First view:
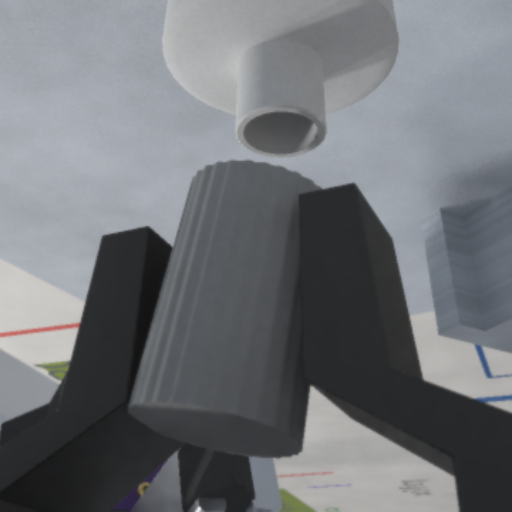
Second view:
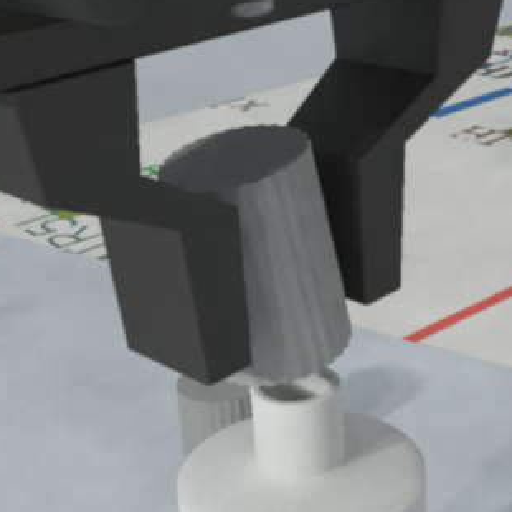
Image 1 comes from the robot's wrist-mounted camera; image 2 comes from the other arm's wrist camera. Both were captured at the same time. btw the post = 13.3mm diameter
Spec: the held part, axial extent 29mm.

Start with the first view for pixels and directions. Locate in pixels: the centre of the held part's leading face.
[261, 198]

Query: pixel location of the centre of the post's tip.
[280, 133]

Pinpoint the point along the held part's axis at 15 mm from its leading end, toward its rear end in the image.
[239, 306]

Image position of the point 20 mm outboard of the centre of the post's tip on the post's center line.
[281, 267]

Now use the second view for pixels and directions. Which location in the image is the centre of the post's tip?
[295, 382]

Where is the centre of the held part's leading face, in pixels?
[281, 344]

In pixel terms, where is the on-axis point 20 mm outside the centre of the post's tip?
[286, 257]

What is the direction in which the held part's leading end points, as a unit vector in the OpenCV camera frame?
[0.19, 0.86, 0.47]

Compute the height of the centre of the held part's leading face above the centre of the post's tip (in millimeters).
8.6

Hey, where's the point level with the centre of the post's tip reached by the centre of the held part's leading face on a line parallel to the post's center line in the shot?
[285, 397]

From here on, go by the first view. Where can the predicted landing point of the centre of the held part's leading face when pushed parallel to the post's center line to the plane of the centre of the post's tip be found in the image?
[261, 146]

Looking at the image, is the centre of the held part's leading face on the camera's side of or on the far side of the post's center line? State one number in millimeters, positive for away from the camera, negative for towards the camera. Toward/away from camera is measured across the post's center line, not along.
3.4

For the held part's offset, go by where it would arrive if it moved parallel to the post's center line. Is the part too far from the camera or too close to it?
Too far from the camera, by 3.4 mm.

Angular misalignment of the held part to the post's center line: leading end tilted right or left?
right

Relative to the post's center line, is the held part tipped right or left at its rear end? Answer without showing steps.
left
